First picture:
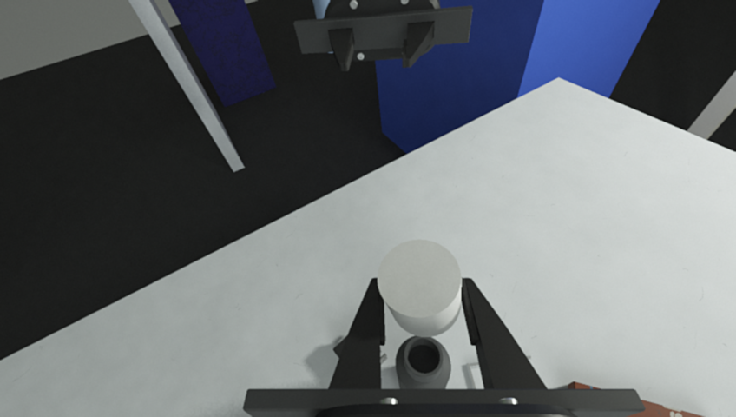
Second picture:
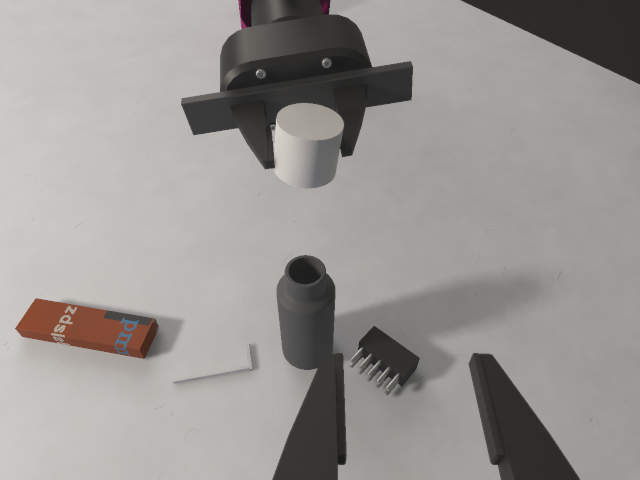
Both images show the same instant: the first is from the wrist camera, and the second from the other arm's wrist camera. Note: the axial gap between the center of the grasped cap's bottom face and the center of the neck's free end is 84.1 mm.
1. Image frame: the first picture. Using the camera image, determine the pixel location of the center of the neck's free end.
[423, 355]
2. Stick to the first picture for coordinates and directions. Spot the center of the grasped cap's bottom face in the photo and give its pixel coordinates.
[424, 300]
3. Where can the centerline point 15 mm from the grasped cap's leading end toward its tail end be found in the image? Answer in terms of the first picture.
[421, 287]
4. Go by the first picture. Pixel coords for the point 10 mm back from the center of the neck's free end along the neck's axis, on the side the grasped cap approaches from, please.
[423, 351]
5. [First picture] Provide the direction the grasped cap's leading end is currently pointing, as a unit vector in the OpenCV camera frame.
[0.23, 0.58, 0.78]
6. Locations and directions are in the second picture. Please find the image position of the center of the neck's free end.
[305, 270]
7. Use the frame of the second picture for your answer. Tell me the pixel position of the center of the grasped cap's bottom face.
[304, 168]
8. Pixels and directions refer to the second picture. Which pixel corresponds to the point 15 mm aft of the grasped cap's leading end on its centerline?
[307, 143]
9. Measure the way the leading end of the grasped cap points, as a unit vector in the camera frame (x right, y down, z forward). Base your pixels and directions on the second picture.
[-0.11, 0.71, 0.70]
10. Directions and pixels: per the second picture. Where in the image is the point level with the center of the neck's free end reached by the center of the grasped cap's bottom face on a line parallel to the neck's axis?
[307, 272]
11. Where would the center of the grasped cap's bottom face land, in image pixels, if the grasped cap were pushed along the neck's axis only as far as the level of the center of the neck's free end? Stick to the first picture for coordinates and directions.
[421, 353]
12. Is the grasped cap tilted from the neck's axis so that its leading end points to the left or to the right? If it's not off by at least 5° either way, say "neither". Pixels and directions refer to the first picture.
right
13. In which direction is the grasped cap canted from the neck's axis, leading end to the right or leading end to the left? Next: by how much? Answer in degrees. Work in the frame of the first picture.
right, 7°
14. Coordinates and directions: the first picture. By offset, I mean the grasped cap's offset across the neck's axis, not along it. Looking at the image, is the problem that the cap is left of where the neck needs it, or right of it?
It's left of it.
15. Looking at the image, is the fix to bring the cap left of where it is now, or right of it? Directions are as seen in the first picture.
The fix is to bring it right.
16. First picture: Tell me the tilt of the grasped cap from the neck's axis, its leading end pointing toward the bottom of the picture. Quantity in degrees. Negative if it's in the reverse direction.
-3
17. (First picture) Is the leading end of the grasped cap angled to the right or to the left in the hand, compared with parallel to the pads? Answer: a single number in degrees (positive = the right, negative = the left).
13
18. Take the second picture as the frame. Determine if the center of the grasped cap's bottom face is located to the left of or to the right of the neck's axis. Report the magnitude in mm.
right, 1.2 mm
